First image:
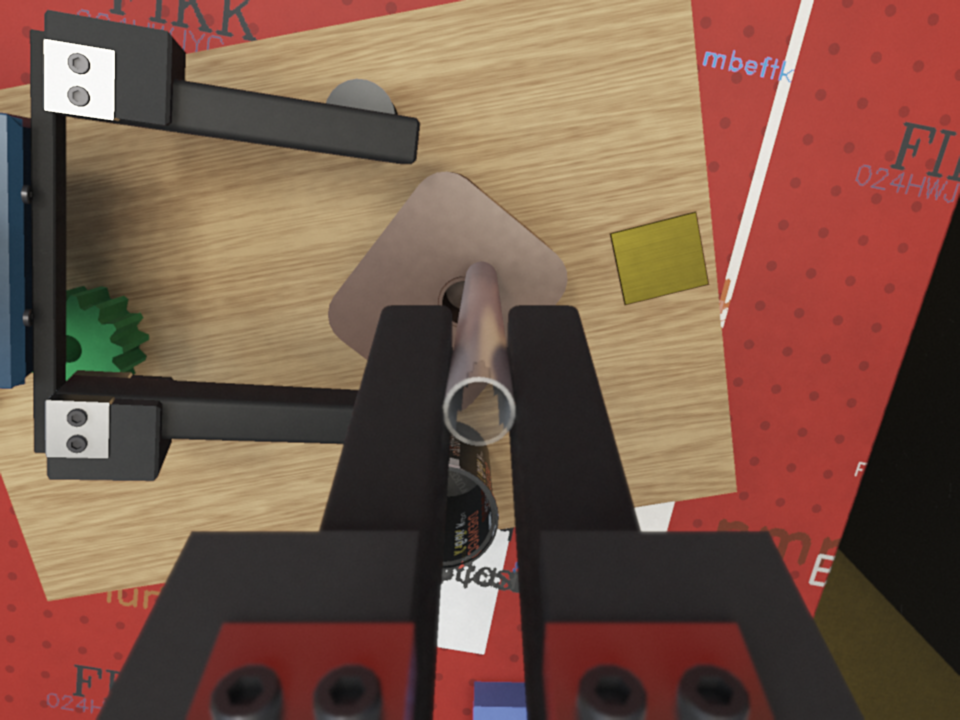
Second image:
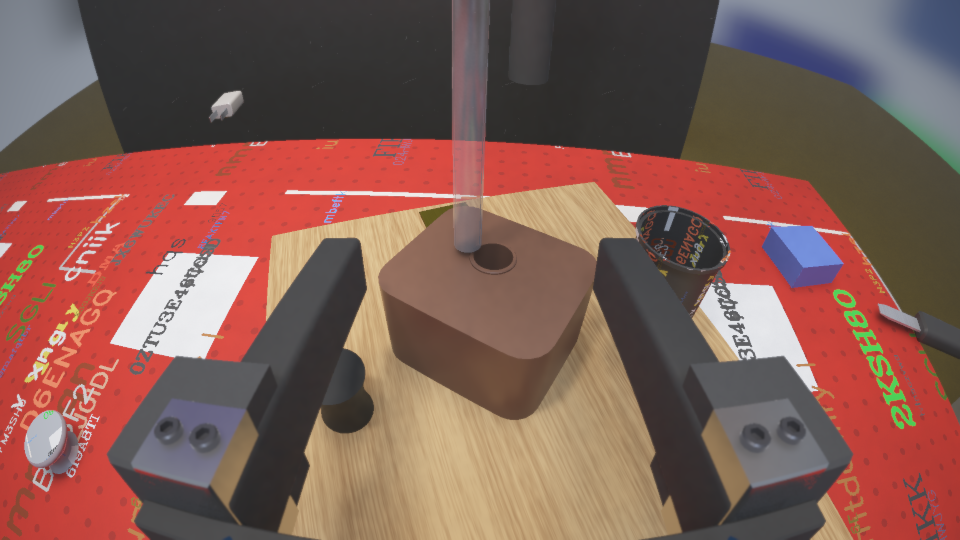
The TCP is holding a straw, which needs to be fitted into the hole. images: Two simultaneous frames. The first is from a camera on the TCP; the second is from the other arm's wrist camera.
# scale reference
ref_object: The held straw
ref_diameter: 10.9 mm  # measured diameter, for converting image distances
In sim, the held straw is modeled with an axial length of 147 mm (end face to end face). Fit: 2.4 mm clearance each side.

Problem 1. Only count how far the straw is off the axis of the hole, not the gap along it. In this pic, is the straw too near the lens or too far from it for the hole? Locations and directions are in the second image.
Too far

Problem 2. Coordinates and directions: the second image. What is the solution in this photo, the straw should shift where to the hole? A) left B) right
B
